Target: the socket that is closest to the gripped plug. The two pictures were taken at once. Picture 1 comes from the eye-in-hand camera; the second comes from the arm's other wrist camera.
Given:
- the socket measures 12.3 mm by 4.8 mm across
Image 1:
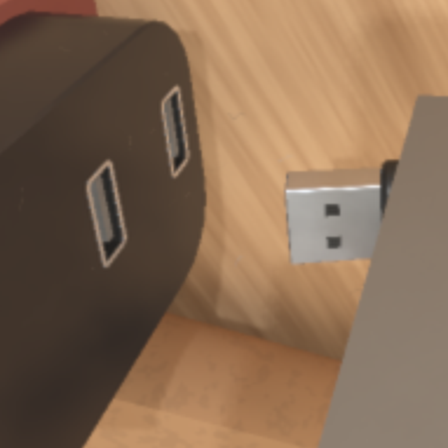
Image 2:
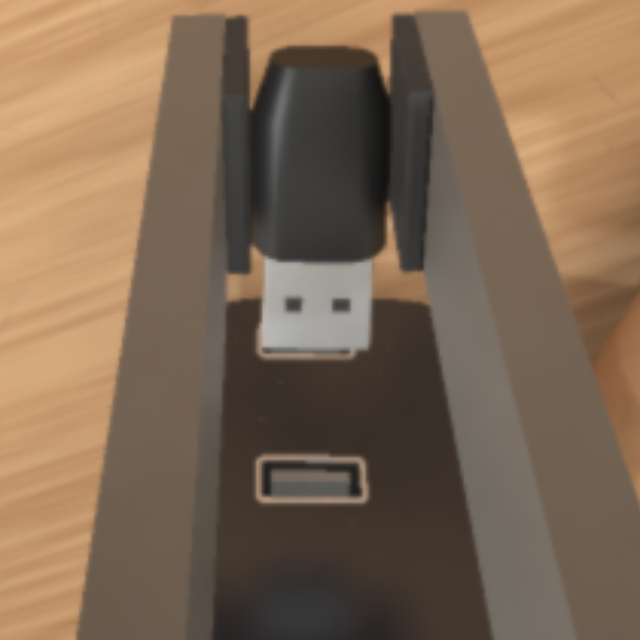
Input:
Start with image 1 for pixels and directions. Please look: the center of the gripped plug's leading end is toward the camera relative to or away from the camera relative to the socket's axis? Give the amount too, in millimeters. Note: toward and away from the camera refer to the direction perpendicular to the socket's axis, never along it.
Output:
away, 0.8 mm
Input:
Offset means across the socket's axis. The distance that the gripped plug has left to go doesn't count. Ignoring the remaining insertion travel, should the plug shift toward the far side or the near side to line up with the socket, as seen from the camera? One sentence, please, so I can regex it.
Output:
It should shift toward the near side.
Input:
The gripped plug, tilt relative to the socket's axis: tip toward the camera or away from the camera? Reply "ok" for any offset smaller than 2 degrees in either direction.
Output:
toward
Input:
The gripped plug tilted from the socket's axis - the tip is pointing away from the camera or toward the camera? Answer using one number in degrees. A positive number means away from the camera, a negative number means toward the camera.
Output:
-10
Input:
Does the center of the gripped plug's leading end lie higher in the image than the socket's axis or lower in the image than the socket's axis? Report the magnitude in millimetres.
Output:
higher, 0.9 mm
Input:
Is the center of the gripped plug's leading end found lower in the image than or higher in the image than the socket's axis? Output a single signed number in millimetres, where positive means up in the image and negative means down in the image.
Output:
0.9
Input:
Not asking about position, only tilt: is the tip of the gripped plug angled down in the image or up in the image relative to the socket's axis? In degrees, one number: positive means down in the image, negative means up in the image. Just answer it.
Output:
7
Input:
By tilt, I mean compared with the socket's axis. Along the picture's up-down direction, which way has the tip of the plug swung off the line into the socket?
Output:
Downward
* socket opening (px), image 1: [107, 213]
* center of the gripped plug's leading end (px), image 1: [288, 218]
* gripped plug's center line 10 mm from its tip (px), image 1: [367, 213]
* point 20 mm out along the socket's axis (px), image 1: [264, 224]
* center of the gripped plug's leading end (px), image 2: [315, 337]
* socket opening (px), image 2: [311, 479]
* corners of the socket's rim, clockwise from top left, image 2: [261, 460], [359, 461], [362, 498], [260, 497]
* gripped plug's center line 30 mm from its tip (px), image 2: [322, 92]
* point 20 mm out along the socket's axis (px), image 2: [316, 362]
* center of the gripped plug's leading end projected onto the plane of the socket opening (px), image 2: [308, 469]
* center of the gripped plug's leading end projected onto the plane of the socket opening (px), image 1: [111, 206]
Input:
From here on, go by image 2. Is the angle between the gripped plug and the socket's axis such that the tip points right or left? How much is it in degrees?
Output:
right, 1 degree
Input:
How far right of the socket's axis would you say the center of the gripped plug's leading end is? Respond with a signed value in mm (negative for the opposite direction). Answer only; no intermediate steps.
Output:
-0.3
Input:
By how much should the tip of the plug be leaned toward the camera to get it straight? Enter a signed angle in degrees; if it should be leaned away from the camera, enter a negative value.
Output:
-12°
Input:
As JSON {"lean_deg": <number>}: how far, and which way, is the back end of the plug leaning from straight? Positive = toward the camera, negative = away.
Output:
{"lean_deg": -12}
